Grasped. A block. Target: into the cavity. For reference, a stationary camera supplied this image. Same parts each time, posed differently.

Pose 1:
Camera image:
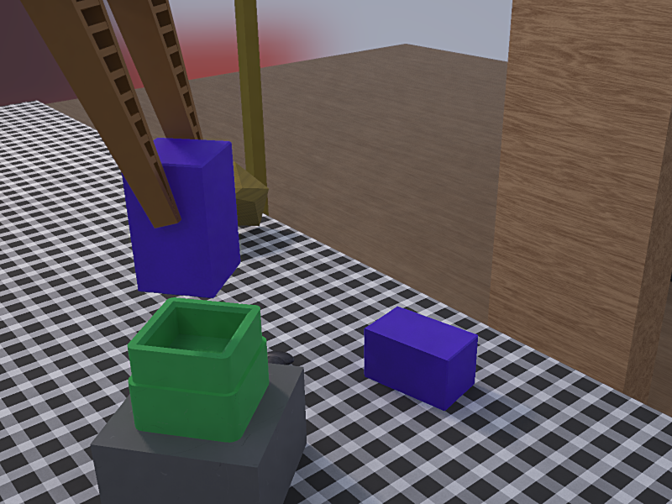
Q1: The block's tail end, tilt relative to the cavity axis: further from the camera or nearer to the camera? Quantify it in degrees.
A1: 0 degrees

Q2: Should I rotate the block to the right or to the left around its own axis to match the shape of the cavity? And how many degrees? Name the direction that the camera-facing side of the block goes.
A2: 0 degrees

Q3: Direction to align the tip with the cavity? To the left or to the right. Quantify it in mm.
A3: 0.0 mm

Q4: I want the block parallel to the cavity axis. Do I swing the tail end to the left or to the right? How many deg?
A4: 0 degrees

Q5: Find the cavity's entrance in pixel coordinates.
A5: (196,325)

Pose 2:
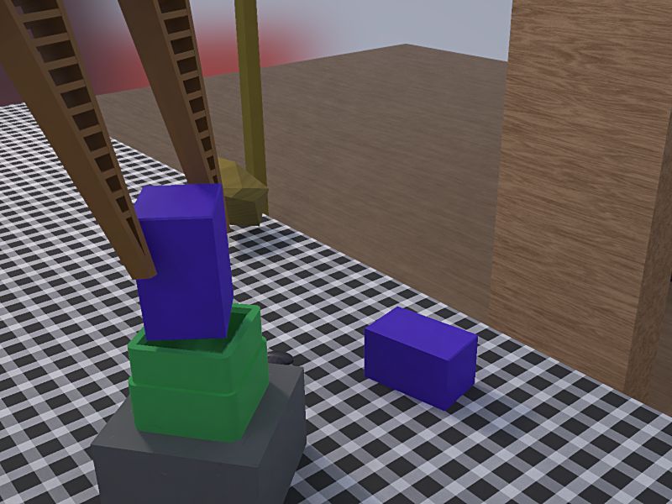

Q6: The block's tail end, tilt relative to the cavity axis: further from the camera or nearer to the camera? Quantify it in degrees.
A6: Nearer, 3 degrees

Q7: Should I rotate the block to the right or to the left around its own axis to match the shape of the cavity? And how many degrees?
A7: Left, 14 degrees

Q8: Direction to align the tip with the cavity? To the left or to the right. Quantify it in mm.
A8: Right, 1.5 mm

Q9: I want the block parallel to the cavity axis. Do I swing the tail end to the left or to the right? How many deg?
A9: Right, 1 degree

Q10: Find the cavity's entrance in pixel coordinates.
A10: (196,325)

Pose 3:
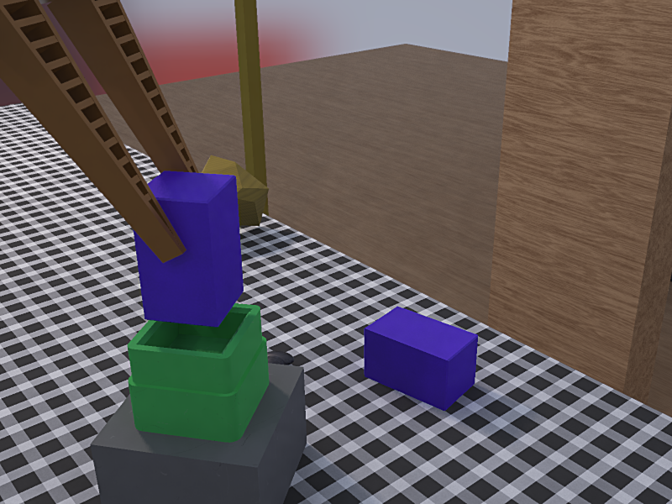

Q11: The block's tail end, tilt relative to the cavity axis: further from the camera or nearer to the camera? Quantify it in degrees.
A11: 0 degrees

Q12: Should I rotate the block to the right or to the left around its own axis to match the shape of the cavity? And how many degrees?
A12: 0 degrees

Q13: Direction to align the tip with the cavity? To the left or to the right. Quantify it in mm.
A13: Left, 0.7 mm

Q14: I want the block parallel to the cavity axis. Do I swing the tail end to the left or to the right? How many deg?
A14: 0 degrees

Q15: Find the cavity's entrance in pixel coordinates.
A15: (196,325)

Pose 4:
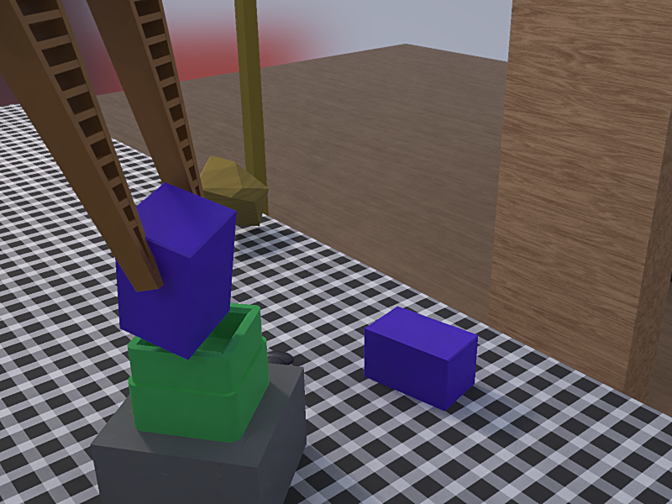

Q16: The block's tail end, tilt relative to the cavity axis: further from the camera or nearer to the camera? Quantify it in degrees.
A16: Nearer, 17 degrees

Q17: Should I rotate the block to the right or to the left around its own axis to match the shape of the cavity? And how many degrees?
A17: Right, 11 degrees

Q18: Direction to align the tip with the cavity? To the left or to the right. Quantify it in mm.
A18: Right, 8.7 mm

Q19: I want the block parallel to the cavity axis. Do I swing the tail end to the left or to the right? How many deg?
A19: Left, 5 degrees

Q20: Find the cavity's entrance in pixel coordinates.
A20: (196,325)

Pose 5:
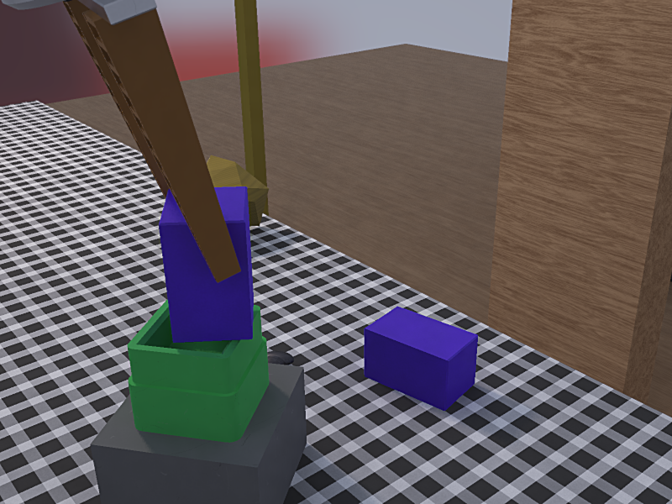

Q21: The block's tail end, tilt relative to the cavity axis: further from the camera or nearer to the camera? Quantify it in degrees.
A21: Nearer, 4 degrees

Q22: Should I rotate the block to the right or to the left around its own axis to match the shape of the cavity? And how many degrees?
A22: Left, 17 degrees

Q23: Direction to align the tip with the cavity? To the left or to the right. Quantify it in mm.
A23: Left, 8.8 mm

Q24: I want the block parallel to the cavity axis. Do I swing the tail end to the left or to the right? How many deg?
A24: 0 degrees

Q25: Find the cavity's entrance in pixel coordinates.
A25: (196,325)

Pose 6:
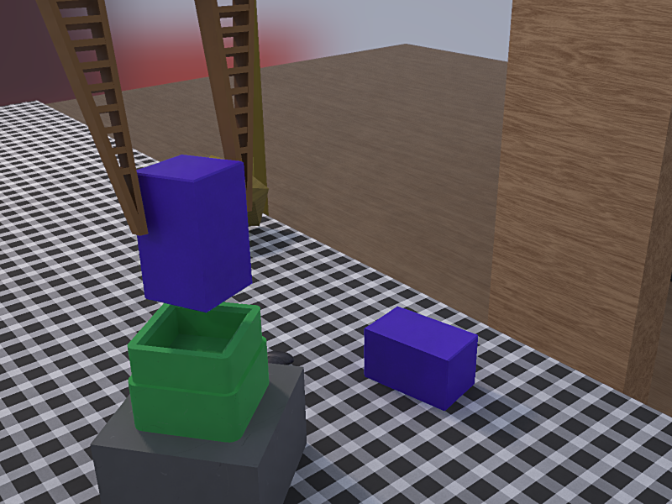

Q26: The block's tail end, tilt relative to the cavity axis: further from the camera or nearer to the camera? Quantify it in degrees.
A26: Further, 4 degrees

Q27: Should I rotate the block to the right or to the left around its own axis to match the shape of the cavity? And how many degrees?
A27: Right, 16 degrees

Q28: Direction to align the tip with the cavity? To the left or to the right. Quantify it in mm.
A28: Left, 3.1 mm

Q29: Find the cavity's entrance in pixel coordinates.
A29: (196,325)

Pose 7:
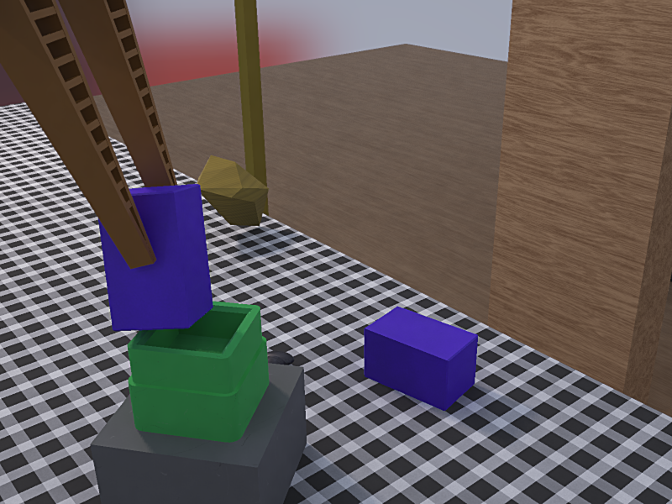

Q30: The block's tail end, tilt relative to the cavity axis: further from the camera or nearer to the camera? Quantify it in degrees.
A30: Further, 16 degrees

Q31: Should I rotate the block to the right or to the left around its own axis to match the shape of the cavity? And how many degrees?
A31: Left, 5 degrees

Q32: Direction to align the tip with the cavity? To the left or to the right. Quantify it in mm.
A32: Right, 13.6 mm

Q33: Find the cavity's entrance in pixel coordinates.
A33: (196,325)

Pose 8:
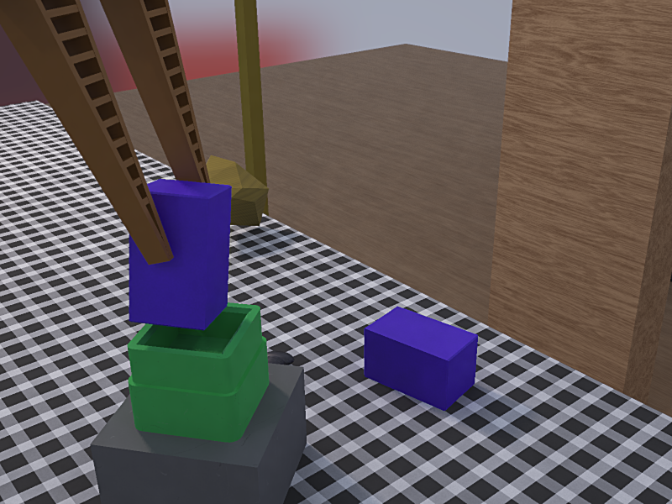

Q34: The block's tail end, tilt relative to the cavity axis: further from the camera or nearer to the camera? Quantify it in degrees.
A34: Further, 9 degrees

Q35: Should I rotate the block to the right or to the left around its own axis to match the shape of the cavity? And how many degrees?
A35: Left, 4 degrees

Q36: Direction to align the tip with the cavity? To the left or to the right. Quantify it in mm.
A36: Right, 6.8 mm

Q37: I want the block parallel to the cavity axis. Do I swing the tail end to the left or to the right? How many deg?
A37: Left, 7 degrees

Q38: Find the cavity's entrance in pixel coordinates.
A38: (196,325)
